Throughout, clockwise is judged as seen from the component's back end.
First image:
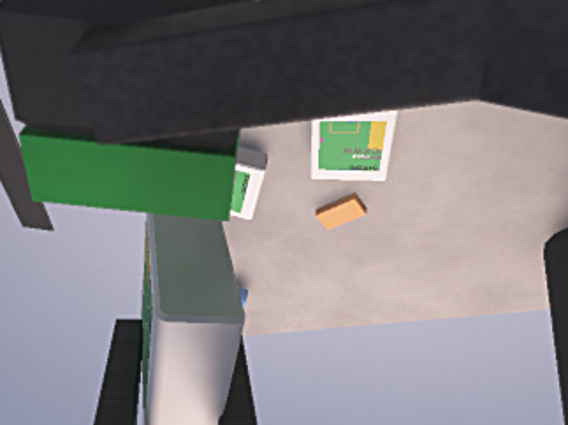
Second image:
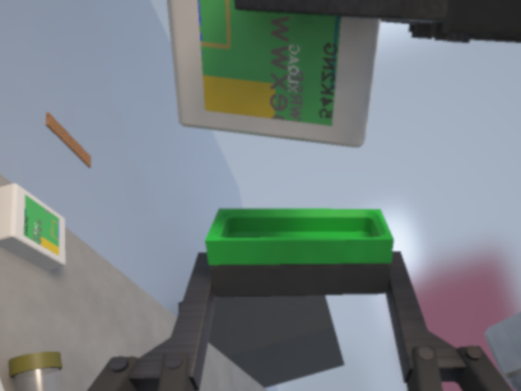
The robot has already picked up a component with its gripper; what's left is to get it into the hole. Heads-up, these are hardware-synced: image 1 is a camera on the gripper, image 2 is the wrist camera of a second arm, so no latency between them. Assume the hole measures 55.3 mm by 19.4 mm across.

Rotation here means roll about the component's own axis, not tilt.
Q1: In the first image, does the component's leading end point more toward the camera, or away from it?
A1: Toward
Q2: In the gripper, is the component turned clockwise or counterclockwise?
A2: Clockwise
